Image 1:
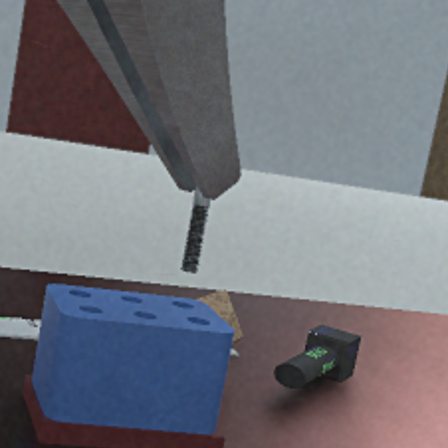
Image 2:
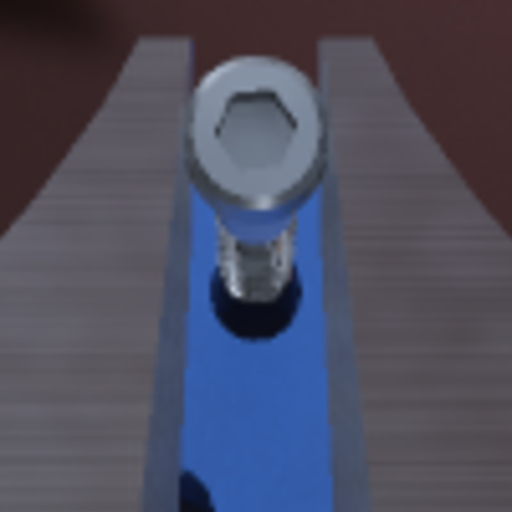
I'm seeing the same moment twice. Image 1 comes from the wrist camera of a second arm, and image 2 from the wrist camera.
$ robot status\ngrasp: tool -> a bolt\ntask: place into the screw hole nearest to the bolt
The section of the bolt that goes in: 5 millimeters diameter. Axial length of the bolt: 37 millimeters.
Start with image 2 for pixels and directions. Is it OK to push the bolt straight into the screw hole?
Yes. It's lined up and straight, so slide it straight in.
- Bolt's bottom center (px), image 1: [189, 271]
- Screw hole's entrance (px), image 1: [182, 304]
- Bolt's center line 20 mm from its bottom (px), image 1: [201, 202]
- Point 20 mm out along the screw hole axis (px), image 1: [195, 237]
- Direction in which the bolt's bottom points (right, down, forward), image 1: [-0.15, 0.97, 0.18]
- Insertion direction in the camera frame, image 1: [-0.15, 0.97, 0.18]
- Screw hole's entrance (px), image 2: [255, 290]
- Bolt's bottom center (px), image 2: [256, 262]
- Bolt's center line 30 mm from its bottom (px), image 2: [256, 160]
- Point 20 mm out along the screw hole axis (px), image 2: [255, 233]
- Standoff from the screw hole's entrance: 10.1 mm
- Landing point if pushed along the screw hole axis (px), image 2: [256, 290]
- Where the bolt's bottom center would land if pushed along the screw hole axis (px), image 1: [182, 305]
